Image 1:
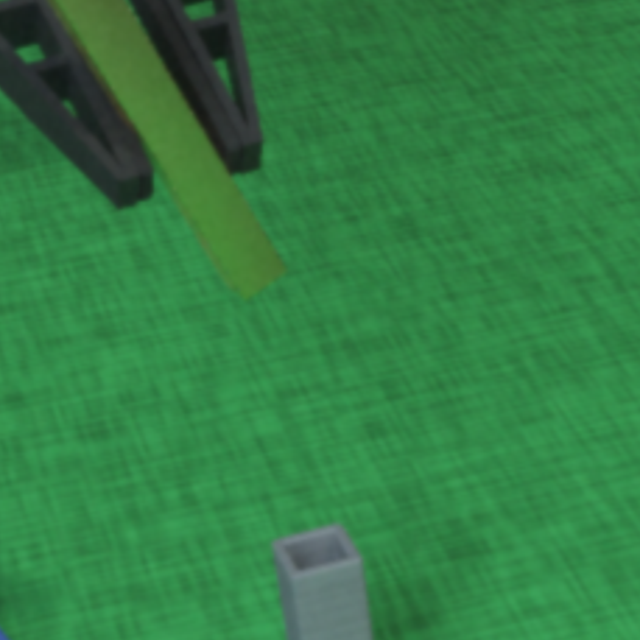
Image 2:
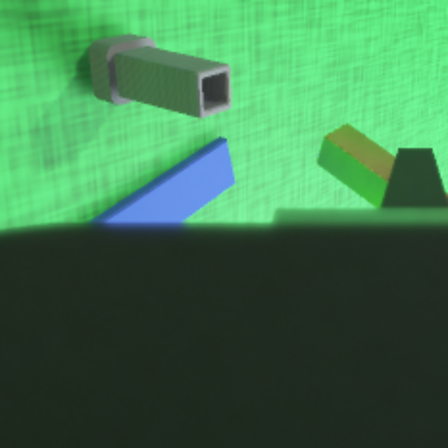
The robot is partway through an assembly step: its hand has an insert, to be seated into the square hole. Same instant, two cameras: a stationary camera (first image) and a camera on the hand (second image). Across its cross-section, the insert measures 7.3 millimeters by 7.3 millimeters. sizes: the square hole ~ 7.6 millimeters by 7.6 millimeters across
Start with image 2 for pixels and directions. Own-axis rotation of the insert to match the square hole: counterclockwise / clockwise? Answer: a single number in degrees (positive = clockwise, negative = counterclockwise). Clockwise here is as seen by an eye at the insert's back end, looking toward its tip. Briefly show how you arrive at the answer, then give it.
Across its tip, its midline runs from (327, 154) to (334, 129)
Matched to the square hole, that would run from (325, 155) to (335, 128)
So it's rolled about 8° counterclockwise
Final answer: 8

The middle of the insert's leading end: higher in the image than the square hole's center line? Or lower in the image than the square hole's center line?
Lower

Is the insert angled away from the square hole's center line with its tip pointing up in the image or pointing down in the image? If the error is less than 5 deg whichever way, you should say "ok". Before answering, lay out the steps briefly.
Tip at (330, 142)
10 mm back along its center line: (369, 170)
If it were straight, that would be at (374, 153)
The difference has a component of 17.5 px down in the image
At about 5.26 px/mm, that's 17.5 / 5.26 = 3.3 mm
Its back end leans asin(3.3 / 10) = 19° that way, so its tip points up in the image
Final answer: Up

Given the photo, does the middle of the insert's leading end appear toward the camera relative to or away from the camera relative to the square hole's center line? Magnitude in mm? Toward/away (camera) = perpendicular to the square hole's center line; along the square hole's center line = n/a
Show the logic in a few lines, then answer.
Image 2: tip at (330, 142), square hole at (215, 91)
Image 1: tip at (257, 279), square hole at (316, 548)
Let g be the gap along the axis, d the offset away from image 2's camera, and s the offset downward in image 2
s ≈ 4.4 mm
In image 2 it looks 23.1 mm out along the axis: 0.74 g + 0.67 d - 0.01 s = 23.1
In image 1 it looks 37.9 mm out along the axis: 0.83 g - 0.54 d + 0.1 s = 37.9
Solving: g = 39.3 mm, d = -8.9 mm
Final answer: Toward, 8.9 mm
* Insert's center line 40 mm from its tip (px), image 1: (109, 37)
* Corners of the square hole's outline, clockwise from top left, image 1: (284, 542), (333, 529), (349, 555), (299, 568)
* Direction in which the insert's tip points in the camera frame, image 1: [0.37, 0.67, 0.65]
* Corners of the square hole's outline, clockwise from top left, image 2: (203, 78), (226, 72), (228, 103), (204, 111)
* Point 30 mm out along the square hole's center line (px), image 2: (322, 117)
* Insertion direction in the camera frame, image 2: [-0.87, -0.24, 0.43]
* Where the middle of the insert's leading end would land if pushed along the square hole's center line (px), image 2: (183, 103)
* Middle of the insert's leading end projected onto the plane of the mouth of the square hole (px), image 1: (293, 515)
